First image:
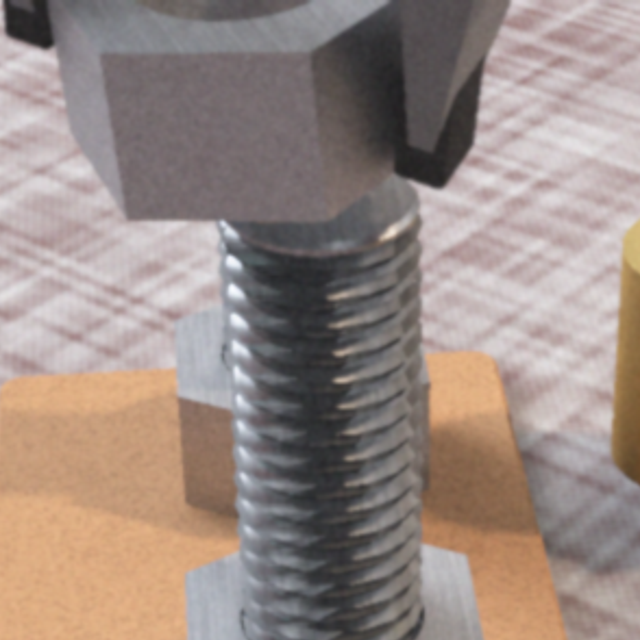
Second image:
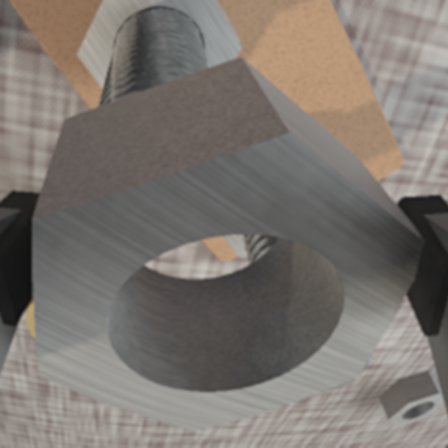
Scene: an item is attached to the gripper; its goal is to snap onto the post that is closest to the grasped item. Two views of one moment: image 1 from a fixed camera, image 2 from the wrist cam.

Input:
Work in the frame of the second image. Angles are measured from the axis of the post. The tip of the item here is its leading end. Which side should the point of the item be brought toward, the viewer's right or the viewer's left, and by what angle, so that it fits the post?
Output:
The viewer's right, 2°
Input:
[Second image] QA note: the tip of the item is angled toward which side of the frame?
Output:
Left
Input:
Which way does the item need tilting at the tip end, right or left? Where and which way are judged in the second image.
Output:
Right
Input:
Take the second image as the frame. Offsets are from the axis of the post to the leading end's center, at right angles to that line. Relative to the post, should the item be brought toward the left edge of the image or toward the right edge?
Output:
It should be brought toward the left edge.
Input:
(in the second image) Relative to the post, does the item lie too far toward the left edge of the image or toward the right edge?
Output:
It lies too far toward the right edge.
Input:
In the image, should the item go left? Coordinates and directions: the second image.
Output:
Yes
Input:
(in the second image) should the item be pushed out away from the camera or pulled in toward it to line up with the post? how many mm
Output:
pushed out away from the camera, 3 mm
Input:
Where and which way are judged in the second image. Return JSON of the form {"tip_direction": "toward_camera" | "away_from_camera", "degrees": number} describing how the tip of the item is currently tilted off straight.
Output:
{"tip_direction": "away_from_camera", "degrees": 4}
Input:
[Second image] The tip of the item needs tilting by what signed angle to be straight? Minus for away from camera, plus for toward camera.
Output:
+4°
